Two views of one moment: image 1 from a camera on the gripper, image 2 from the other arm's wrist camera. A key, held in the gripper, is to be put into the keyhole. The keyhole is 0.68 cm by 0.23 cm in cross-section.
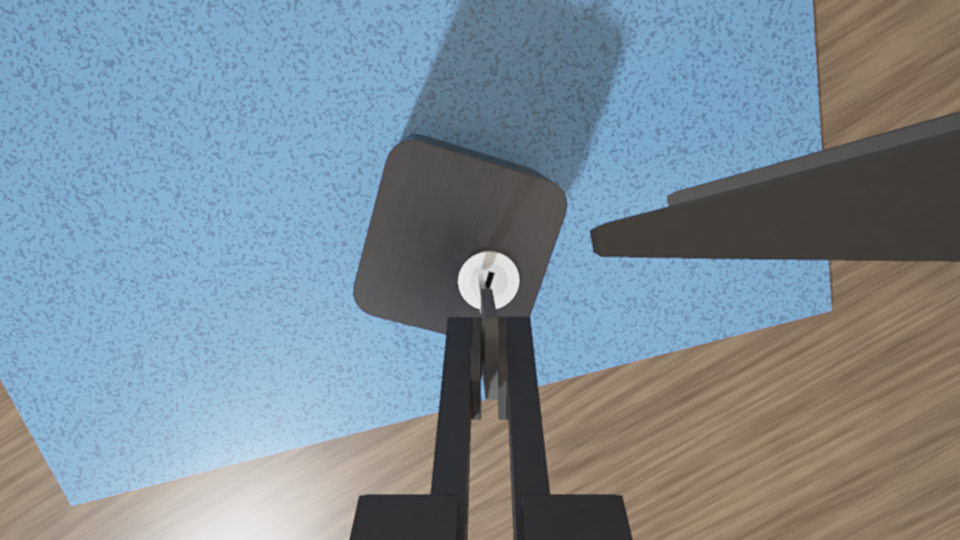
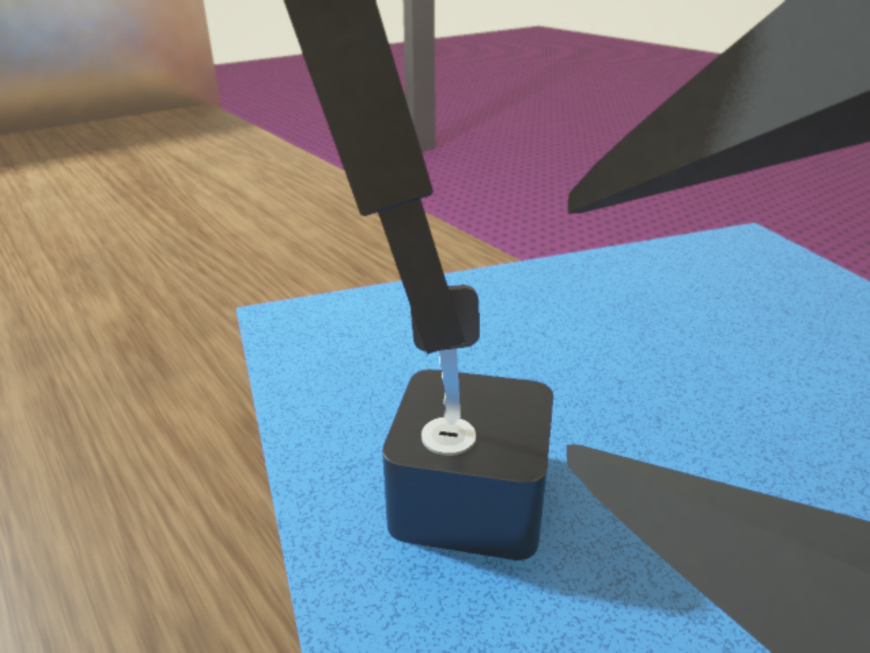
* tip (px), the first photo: (479, 279)
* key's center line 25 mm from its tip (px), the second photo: (448, 365)
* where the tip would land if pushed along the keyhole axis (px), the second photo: (451, 428)
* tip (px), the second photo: (451, 422)
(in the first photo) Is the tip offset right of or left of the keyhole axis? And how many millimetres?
left, 2.7 mm
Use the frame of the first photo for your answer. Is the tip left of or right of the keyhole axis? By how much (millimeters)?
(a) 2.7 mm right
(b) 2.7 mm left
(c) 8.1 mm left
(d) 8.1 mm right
b
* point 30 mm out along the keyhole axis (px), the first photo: (498, 314)
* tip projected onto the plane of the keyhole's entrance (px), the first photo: (479, 277)
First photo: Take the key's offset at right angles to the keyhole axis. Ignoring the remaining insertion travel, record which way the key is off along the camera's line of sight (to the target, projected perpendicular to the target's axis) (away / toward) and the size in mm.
Toward, 2.2 mm
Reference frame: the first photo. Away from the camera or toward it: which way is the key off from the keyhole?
toward
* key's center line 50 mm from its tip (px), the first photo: (490, 355)
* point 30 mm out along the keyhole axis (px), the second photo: (449, 365)
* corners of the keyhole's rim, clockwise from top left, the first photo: (488, 270), (495, 272), (489, 292), (482, 290)
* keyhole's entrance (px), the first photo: (488, 281)
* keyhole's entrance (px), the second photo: (448, 434)
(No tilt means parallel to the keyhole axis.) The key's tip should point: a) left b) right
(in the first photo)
a
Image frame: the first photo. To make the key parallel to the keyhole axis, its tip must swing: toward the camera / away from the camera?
away
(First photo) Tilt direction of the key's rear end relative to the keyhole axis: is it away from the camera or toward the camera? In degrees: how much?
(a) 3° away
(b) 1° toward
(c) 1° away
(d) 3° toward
a
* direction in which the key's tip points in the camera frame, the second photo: [0.06, 0.86, 0.51]
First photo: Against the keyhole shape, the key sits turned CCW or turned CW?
CCW
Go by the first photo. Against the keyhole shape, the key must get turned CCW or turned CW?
CW
